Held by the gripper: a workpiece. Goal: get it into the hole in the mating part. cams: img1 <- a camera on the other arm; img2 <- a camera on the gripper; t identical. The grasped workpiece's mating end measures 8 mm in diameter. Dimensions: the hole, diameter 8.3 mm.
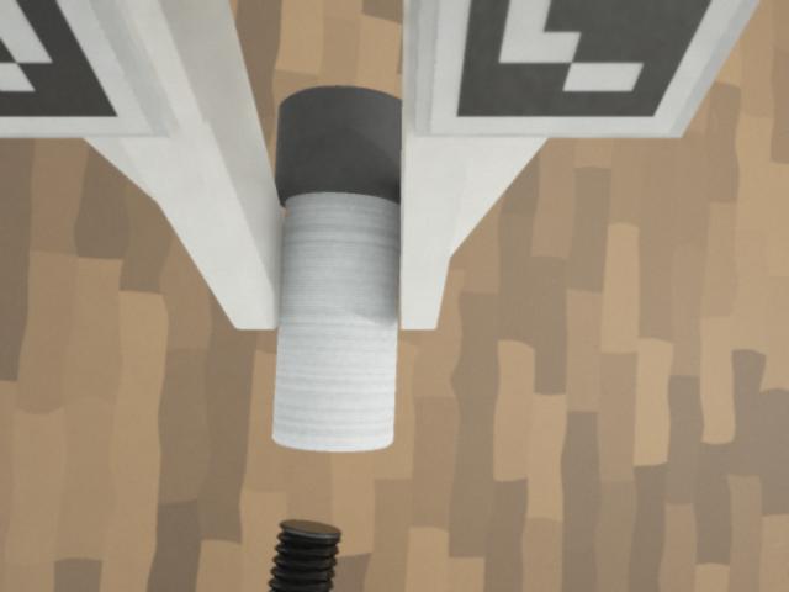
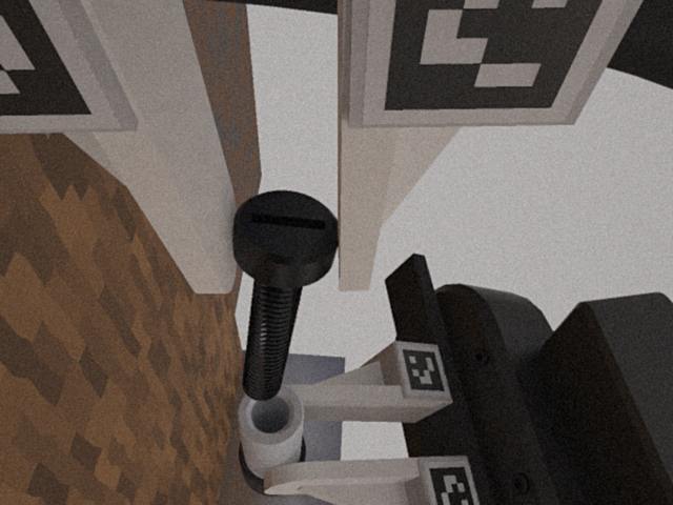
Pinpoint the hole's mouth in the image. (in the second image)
(270, 412)
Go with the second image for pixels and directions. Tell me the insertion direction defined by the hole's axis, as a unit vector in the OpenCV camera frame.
[-0.08, 0.59, 0.81]
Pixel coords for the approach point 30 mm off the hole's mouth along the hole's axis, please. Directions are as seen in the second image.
(267, 351)
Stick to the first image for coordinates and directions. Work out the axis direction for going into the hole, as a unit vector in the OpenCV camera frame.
[0.04, -1.00, 0.08]
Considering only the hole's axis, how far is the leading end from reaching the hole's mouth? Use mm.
10 mm
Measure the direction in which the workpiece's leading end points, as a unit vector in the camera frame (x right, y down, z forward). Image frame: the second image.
[-0.18, 0.68, 0.71]
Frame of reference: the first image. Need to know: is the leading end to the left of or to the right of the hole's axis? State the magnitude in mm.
2 mm left
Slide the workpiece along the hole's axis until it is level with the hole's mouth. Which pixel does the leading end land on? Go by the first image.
(315, 438)
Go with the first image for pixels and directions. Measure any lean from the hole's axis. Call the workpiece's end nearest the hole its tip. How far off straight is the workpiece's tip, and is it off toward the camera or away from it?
6°, away from the camera
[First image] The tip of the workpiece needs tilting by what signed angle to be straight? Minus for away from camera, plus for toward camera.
+6°
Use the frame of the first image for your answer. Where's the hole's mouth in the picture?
(333, 441)
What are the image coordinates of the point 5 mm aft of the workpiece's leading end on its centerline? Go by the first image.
(303, 569)
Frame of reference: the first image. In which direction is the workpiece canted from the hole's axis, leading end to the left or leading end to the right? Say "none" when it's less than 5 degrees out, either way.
Right
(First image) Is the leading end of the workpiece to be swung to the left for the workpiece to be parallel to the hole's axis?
Yes
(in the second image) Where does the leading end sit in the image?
(261, 384)
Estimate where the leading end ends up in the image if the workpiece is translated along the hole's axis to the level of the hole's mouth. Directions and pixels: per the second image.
(263, 402)
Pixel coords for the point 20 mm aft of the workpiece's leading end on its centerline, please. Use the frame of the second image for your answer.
(271, 325)
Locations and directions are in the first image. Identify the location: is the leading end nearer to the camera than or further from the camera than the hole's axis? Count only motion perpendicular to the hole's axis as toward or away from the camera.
Further
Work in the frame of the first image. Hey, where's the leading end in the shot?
(311, 526)
